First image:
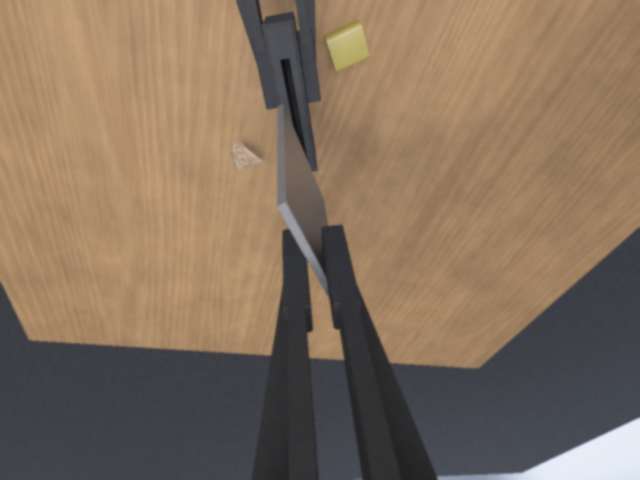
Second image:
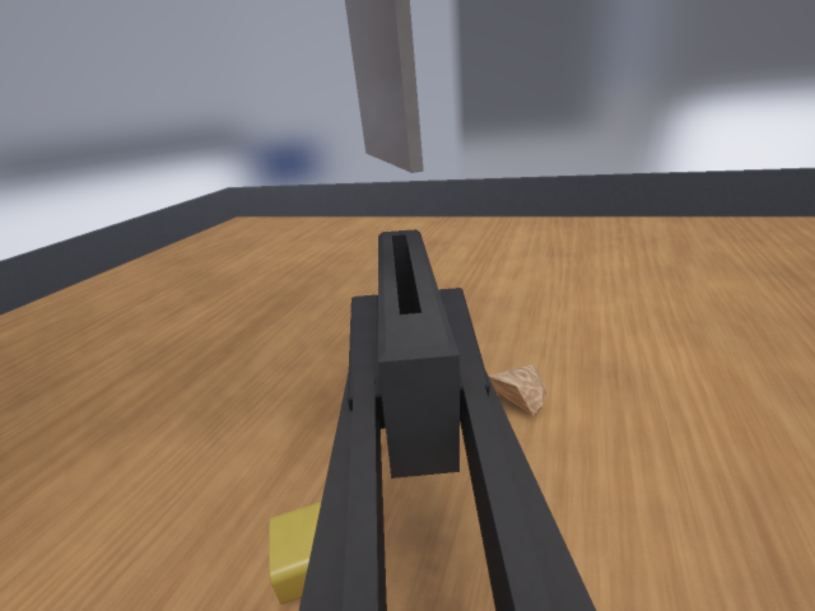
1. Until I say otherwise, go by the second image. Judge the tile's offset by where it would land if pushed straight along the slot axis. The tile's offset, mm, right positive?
-2 mm

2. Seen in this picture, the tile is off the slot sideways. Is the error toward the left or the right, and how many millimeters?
Toward the left, 2 mm

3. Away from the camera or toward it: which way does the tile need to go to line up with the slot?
toward

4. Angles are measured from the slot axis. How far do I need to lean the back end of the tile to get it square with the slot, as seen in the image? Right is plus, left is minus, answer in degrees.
2°

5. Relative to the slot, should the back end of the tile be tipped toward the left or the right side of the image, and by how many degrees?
Toward the right side, 2 degrees
